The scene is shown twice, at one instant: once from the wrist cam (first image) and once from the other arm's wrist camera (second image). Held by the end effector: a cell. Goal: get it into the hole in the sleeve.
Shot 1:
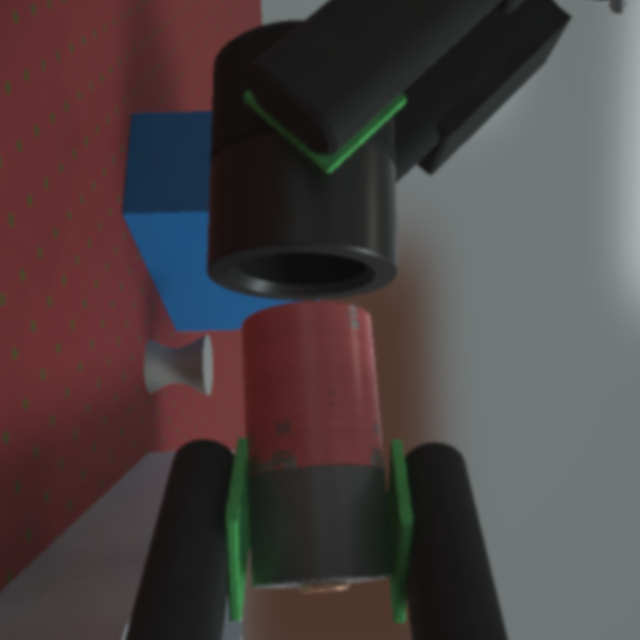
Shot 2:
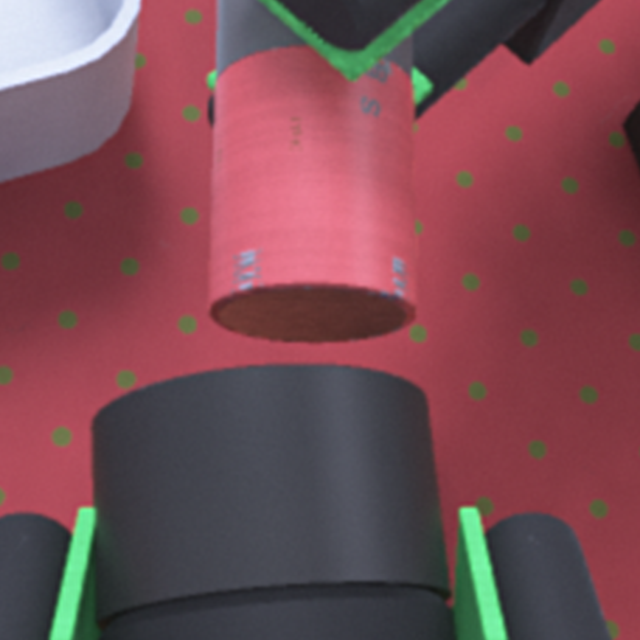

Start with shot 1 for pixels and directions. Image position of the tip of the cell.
(305, 322)
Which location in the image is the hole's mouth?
(302, 275)
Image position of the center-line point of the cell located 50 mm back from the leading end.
(323, 582)
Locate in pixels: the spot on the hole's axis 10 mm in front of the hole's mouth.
(302, 321)
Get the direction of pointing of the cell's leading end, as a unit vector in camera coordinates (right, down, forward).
[-0.08, -0.94, 0.34]
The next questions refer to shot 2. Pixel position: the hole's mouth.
(260, 415)
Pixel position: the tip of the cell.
(312, 317)
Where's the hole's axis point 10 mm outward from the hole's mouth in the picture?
(254, 337)
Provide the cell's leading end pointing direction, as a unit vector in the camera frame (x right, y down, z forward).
[-0.01, 0.95, -0.31]
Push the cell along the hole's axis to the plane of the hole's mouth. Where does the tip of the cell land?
(321, 410)
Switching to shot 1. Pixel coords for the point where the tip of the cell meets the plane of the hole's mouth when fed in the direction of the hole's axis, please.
(306, 265)
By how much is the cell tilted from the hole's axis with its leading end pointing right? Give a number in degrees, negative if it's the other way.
-4
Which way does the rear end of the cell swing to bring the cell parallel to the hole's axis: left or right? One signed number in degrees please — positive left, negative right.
4
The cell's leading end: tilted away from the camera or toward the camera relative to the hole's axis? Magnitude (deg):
away, 5 degrees
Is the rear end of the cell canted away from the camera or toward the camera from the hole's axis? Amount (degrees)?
toward, 5 degrees
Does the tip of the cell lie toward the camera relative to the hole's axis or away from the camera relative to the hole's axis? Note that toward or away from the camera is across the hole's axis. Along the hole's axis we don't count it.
toward
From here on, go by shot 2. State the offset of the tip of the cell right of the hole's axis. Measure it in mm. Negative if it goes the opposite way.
7
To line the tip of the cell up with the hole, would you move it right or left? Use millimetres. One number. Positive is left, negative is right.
7
